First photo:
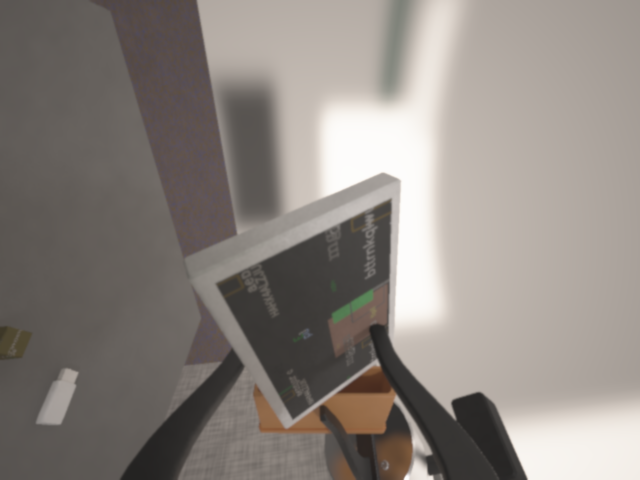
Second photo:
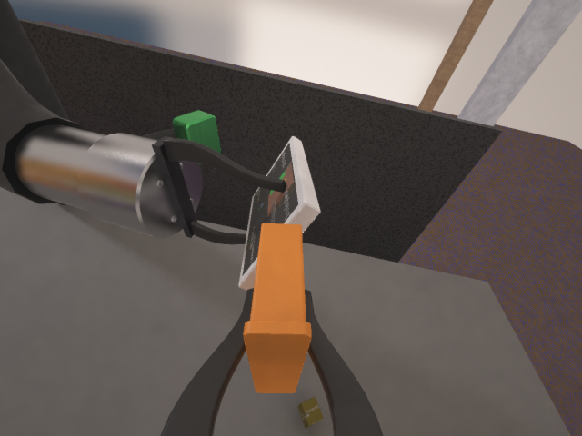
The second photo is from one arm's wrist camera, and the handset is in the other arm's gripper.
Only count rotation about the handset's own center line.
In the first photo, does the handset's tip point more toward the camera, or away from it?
Away

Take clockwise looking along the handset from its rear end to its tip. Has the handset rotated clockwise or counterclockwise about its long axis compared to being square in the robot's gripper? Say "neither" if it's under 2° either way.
Counterclockwise

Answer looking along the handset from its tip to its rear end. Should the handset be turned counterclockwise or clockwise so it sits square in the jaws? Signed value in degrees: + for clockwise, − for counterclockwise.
-31

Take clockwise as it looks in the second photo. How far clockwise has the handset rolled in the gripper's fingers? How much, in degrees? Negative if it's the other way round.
31

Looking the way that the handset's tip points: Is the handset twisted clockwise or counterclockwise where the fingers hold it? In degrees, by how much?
31° counterclockwise
